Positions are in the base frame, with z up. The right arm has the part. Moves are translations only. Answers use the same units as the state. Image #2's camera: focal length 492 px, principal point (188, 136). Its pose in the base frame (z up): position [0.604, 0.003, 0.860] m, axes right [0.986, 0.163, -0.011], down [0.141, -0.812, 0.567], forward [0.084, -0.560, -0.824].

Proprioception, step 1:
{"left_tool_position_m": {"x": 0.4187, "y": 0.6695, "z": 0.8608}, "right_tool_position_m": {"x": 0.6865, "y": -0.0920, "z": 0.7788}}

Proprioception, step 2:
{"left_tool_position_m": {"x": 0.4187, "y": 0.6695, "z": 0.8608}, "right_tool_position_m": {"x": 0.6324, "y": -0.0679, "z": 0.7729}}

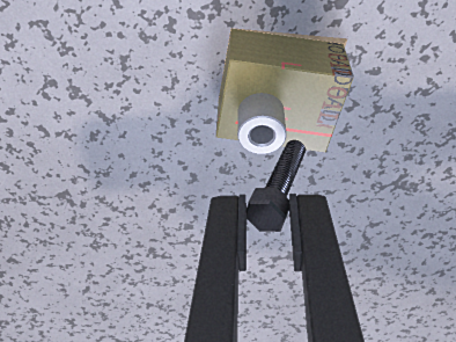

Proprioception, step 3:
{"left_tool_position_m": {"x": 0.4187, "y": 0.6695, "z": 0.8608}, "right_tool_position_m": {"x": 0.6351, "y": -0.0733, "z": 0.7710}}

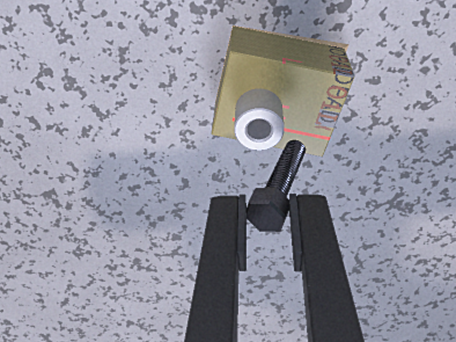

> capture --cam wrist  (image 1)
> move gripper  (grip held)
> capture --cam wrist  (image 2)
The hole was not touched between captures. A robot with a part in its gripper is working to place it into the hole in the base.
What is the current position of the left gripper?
{"x": 0.4187, "y": 0.6695, "z": 0.8608}

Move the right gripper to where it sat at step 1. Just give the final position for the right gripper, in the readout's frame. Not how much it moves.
{"x": 0.6865, "y": -0.0920, "z": 0.7788}
